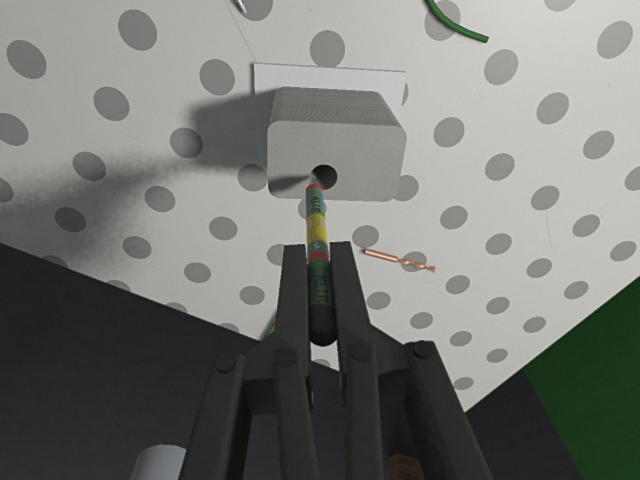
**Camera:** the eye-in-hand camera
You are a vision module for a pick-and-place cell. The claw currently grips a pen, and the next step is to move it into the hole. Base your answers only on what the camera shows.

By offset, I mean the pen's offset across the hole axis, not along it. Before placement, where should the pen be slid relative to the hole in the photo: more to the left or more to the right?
It should be slid more to the right.

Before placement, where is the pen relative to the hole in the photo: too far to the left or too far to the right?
It's too far to the left.

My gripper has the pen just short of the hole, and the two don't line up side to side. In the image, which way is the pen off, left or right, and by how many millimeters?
Left, 5.2 mm

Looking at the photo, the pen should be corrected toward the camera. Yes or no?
No

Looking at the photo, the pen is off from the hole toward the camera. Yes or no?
Yes
